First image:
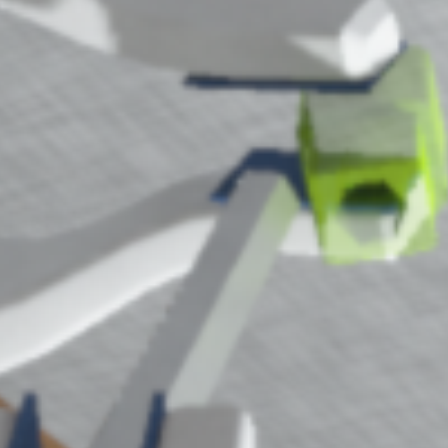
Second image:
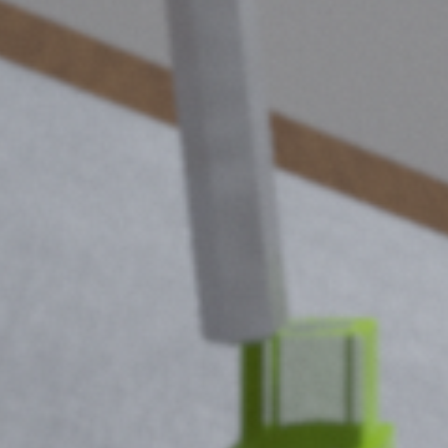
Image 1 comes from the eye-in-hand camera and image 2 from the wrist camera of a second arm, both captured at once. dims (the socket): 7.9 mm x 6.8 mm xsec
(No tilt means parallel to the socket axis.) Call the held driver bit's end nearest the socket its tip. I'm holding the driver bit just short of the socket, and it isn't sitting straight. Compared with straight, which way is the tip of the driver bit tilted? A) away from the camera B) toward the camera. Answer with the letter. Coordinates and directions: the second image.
A

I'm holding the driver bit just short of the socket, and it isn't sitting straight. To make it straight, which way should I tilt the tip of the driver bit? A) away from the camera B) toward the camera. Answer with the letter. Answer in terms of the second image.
B

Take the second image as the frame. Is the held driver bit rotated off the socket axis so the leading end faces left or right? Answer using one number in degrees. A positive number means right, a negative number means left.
6.1

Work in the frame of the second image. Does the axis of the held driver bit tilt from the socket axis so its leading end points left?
no

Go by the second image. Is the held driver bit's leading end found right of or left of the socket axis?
left

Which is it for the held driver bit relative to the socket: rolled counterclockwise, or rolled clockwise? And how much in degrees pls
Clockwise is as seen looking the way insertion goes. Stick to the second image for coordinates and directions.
clockwise, 10.3 degrees

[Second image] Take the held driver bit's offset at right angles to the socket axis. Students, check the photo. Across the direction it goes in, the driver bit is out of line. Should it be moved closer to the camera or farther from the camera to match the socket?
Farther

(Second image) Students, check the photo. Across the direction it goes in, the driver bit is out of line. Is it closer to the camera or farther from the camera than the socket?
Closer

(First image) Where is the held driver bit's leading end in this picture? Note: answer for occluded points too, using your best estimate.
[265, 199]

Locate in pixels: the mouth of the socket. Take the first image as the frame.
[370, 213]

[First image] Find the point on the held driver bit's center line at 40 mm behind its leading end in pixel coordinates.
[147, 427]

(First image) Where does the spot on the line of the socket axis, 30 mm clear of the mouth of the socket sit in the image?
[365, 392]

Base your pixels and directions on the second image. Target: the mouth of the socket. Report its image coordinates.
[312, 325]

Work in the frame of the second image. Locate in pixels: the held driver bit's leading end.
[246, 334]

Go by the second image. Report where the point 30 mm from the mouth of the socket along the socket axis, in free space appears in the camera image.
[311, 3]

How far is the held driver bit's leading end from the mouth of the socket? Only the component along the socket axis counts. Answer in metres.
0.001 m

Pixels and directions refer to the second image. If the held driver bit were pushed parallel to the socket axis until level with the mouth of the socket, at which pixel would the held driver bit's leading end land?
[246, 343]

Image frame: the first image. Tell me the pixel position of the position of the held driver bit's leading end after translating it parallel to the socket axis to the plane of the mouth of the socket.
[266, 196]
